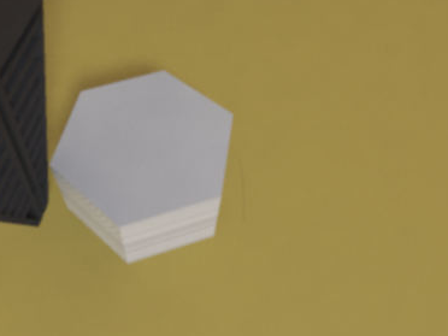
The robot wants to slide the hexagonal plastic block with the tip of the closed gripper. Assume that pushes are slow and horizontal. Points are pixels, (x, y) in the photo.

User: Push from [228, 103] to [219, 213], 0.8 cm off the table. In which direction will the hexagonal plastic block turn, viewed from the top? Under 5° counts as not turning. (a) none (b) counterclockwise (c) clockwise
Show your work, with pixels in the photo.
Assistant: In the photo, it goes mostly down.
The center of mass is at [146, 162]. Projected to the push's height, it's at [147, 174].
The push's line passes right of the center of mass.
Pushing down, right of the center of mass, turns it clockwise.
Answer: c
